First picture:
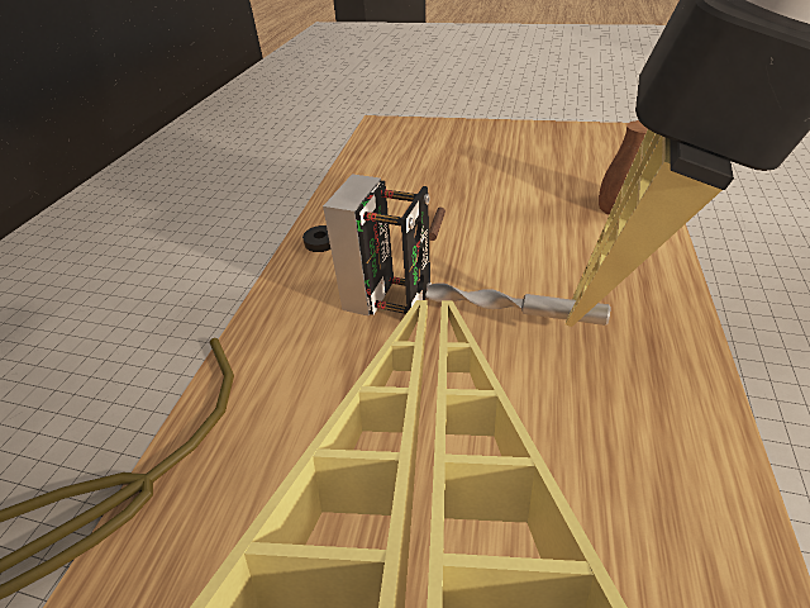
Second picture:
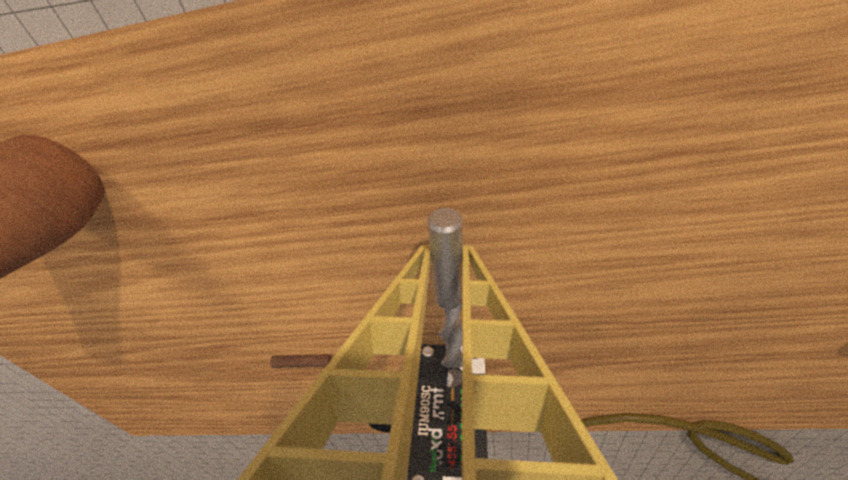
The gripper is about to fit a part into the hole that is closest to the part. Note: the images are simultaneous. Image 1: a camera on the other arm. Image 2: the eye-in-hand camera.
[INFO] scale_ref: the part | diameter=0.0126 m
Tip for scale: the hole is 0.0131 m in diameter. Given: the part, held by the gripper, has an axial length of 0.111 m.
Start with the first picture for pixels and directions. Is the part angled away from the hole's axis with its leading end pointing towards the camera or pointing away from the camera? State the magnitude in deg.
away, 1.2°

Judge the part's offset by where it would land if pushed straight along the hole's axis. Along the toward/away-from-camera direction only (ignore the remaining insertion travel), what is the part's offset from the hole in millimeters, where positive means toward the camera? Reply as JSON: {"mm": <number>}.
{"mm": -2.6}

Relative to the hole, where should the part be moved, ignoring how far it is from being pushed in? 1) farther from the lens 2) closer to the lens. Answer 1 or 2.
2

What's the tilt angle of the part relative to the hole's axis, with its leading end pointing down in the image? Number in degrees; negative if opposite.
3.5

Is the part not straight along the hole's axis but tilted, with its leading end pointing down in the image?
yes
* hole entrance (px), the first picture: (420, 283)
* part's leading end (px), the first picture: (428, 290)
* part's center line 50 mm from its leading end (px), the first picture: (505, 301)
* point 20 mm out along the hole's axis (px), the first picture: (450, 289)
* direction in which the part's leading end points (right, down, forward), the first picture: [-0.94, -0.14, 0.32]
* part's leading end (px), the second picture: (452, 363)
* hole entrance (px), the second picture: (451, 375)
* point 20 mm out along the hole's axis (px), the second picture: (451, 356)
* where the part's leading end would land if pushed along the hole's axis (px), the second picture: (452, 368)
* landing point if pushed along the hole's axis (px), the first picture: (420, 289)

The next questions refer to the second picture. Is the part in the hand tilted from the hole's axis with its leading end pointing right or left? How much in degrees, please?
right, 1.5°

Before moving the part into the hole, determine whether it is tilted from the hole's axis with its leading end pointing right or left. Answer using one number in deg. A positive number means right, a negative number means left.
1.5

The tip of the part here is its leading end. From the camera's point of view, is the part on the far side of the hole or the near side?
The far side

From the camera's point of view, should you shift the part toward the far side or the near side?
The near side
